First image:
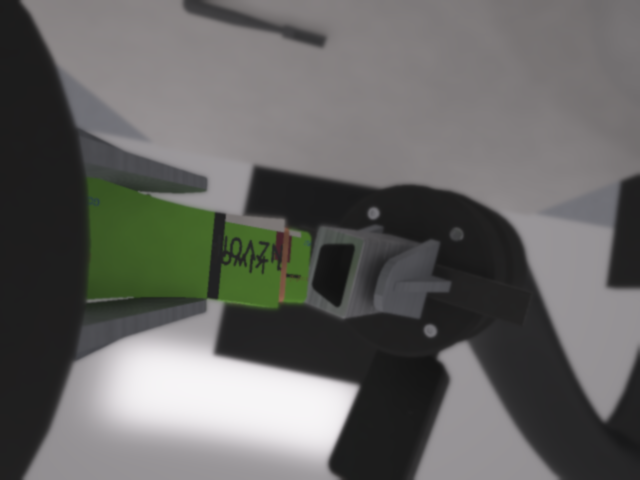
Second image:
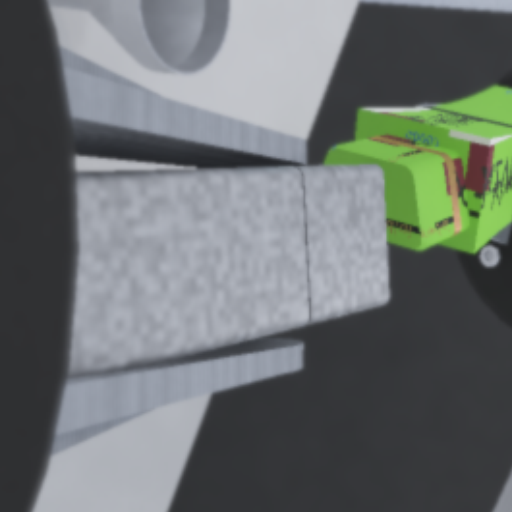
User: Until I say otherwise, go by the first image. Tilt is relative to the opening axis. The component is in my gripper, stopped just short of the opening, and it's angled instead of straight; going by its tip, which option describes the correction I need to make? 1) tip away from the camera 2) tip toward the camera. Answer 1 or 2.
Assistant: 1
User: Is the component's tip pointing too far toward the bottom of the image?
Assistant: Yes
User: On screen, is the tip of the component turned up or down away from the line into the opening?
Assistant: down
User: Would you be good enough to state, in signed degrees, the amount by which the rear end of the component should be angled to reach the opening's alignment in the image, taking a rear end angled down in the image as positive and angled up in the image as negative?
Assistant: +5°
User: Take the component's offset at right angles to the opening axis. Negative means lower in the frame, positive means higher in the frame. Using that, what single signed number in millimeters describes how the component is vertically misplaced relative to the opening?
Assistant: +1 mm
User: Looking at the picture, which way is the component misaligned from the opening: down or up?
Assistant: Up
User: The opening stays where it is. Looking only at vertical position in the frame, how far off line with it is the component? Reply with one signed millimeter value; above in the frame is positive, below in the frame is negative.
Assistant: +1 mm
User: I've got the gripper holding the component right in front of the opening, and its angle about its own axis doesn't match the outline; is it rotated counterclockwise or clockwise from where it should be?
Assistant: It's rotated 15° counterclockwise from where it should be.
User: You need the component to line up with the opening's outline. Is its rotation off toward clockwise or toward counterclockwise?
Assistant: It's off toward counterclockwise.
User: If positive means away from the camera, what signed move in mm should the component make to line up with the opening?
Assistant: -4 mm
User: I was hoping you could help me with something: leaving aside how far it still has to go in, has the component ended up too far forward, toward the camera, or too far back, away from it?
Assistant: back
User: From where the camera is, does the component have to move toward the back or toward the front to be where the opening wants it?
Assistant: front
